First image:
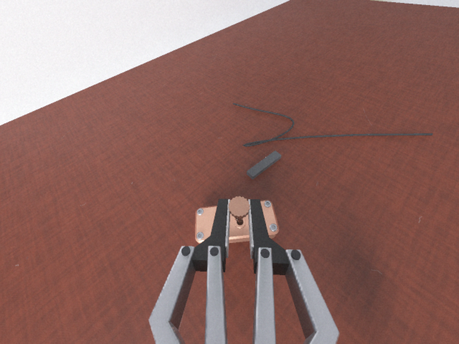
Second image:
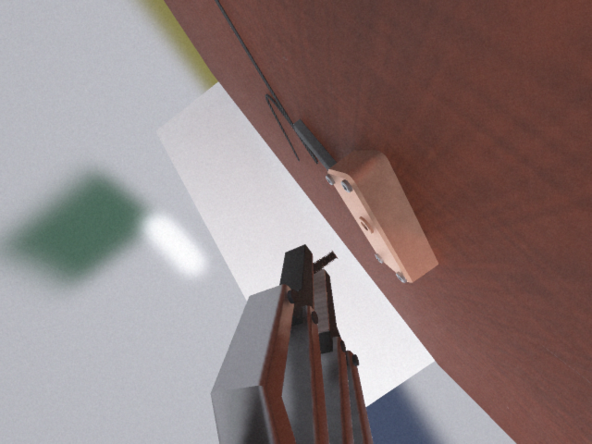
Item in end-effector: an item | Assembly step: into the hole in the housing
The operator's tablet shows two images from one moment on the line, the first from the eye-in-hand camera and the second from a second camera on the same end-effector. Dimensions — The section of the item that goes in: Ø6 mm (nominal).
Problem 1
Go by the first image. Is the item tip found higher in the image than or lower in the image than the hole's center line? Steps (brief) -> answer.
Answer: Leading end at x=239, y=219, hole at x=239, y=221
Gap along the axis ≈ 22.5 mm
Pushed straight in, it lands at x=239, y=226
Its miss has a component of 4.5 px down in the image
Scale that way ≈ 1.1 px/mm
Offset = 4.5 / 1.1 = 4.1 mm
So: Lower
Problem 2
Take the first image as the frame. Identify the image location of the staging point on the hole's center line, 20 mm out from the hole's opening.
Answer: x=239, y=215
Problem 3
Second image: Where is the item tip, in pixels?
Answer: x=335, y=254
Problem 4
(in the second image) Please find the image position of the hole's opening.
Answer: x=364, y=226
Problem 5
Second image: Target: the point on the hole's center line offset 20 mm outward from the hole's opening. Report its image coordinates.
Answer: x=335, y=247
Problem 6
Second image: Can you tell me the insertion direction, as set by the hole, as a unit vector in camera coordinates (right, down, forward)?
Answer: [0.80, -0.59, -0.05]
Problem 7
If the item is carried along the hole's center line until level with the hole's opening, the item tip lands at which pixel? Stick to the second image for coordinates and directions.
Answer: x=368, y=230
